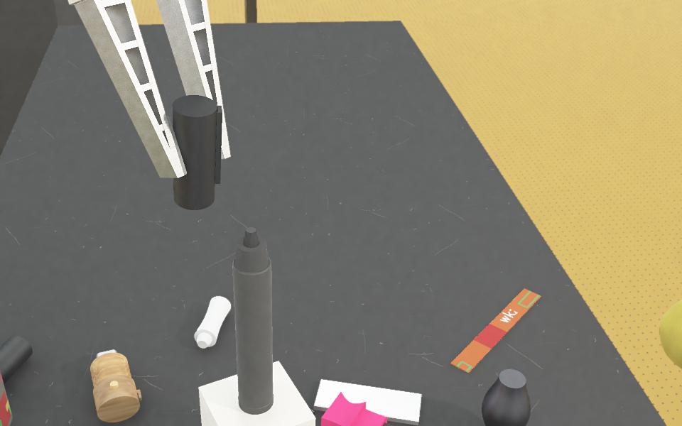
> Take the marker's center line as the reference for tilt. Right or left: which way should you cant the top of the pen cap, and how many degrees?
Left, 4 degrees
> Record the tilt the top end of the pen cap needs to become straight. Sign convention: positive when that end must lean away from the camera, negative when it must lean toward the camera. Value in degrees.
5°
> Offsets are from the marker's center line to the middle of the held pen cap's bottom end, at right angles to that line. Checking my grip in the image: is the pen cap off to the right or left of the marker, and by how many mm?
Left, 26.0 mm
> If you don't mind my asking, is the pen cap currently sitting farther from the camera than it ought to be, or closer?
farther
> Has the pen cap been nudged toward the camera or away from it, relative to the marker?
Away from it
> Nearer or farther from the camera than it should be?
farther
